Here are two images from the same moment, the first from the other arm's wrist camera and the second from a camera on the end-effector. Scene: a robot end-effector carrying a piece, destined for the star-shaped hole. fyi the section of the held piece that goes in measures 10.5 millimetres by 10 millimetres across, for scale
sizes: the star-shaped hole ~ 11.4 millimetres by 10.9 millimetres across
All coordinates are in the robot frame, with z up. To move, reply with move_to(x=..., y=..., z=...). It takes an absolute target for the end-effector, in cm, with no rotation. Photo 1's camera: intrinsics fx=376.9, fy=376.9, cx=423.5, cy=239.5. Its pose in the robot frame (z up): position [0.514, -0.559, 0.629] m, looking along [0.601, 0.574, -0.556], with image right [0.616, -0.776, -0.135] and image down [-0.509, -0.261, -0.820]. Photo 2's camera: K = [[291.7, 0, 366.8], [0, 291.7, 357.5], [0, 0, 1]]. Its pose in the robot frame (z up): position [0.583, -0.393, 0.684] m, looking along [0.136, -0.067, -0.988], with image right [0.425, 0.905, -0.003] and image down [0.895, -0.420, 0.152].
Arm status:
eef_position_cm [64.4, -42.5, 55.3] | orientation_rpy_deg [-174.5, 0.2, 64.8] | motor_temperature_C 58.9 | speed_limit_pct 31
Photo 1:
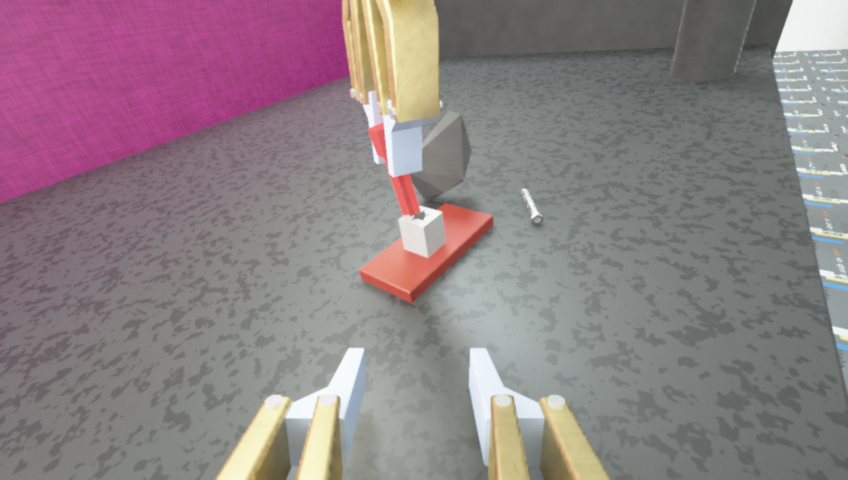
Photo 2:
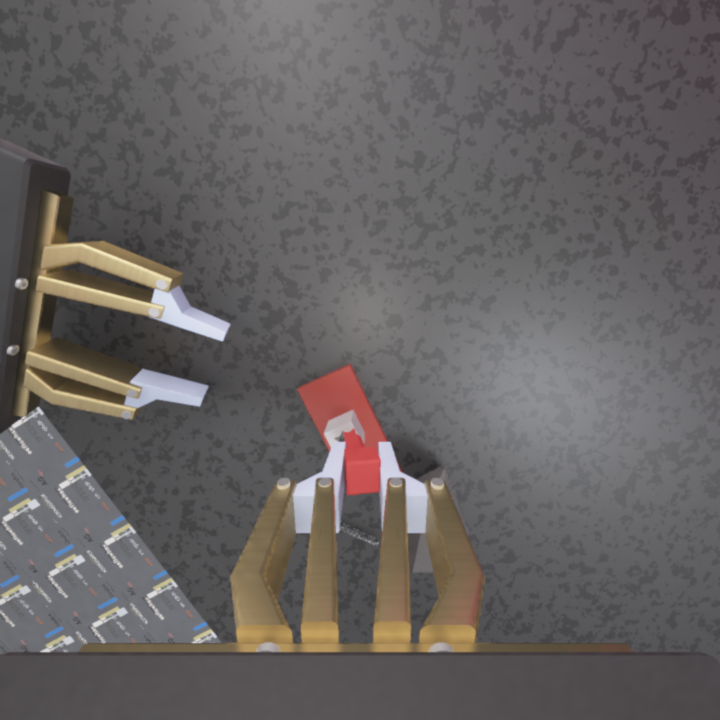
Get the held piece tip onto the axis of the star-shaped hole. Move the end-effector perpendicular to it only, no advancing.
move_to(x=64.4, y=-43.0, z=55.3)
